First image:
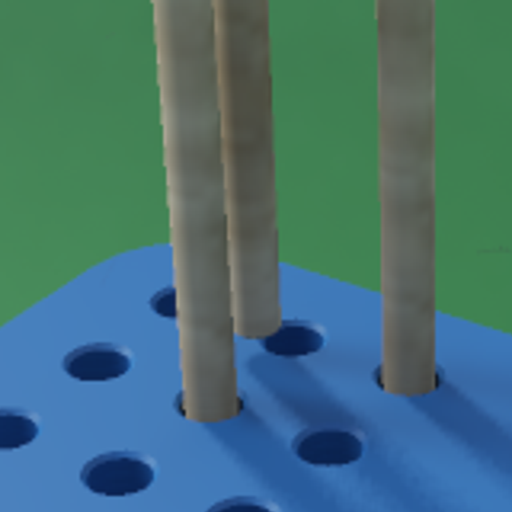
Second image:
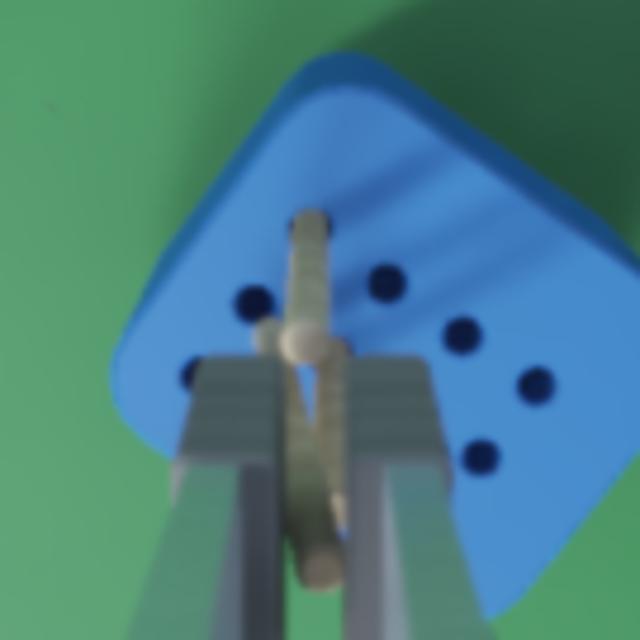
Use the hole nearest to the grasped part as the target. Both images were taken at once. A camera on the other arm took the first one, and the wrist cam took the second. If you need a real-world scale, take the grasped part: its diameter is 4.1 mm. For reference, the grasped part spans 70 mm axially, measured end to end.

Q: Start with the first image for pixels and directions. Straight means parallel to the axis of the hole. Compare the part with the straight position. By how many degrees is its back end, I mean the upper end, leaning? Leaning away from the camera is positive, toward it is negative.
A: -5°
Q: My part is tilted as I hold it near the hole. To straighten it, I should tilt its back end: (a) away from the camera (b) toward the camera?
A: a
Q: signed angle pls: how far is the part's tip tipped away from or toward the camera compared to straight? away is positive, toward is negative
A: +5°
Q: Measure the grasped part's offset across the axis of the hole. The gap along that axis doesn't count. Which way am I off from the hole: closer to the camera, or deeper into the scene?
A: Closer to the camera.
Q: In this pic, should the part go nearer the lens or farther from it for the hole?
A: Farther
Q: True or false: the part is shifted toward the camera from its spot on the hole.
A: True
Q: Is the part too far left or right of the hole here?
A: left
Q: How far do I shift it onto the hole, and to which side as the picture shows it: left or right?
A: 3.0 mm to the right
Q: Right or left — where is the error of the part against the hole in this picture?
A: Left
